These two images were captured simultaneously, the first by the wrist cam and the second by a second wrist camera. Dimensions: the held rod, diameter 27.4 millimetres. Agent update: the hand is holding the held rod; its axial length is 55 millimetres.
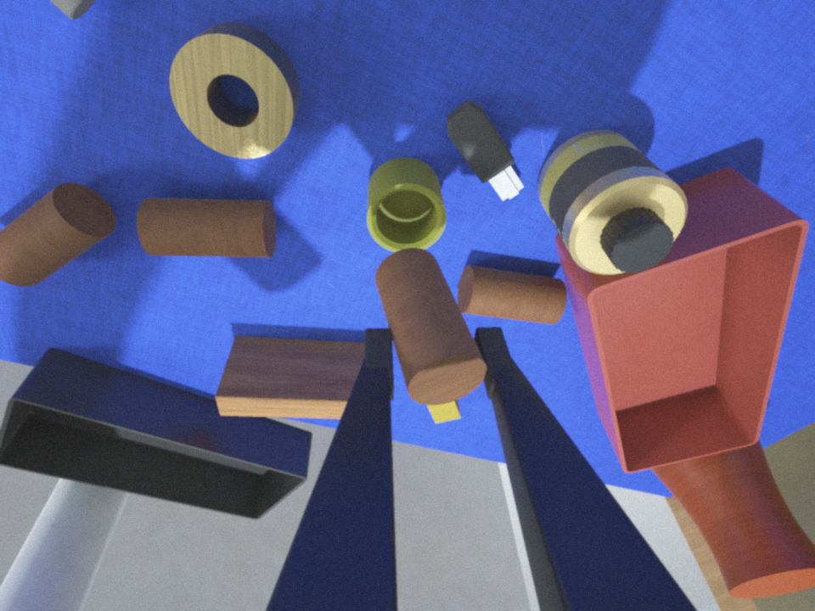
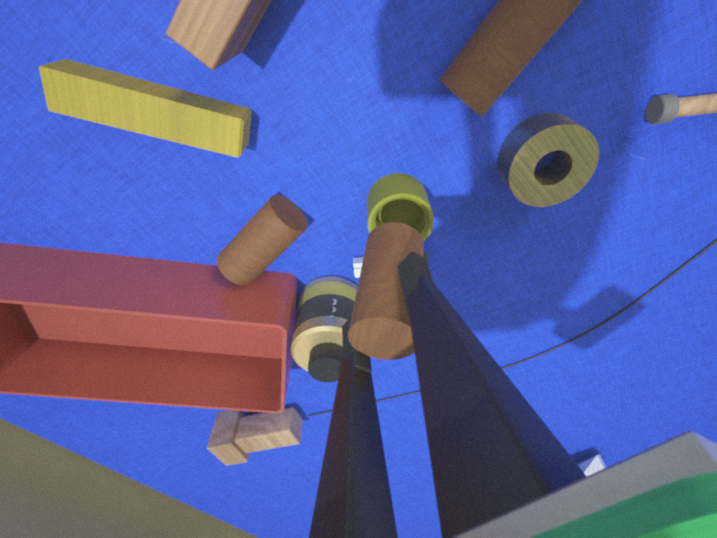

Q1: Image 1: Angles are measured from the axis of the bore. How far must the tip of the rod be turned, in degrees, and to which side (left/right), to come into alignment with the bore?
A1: 11 degrees, right

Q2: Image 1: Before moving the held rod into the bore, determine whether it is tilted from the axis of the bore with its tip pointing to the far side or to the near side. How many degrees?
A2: near side, 4°

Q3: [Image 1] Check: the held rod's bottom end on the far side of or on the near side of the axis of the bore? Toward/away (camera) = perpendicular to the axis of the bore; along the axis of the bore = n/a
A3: far side

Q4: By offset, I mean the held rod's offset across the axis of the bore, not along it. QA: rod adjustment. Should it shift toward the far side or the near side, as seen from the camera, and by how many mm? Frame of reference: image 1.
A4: Near side, 7.8 mm

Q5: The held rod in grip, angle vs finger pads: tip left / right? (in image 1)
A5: left
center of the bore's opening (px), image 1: (406, 220)
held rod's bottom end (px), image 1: (407, 274)
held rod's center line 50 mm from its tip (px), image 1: (443, 369)
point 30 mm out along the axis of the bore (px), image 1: (410, 259)
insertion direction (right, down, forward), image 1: [-0.05, -0.67, 0.74]
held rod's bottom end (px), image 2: (394, 244)
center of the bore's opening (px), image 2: (400, 223)
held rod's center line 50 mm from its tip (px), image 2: (384, 329)
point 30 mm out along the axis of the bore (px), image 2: (406, 255)
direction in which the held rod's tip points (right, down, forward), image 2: [0.15, -0.70, 0.70]
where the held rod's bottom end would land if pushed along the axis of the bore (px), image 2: (390, 215)
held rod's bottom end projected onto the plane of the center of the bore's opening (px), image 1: (403, 235)
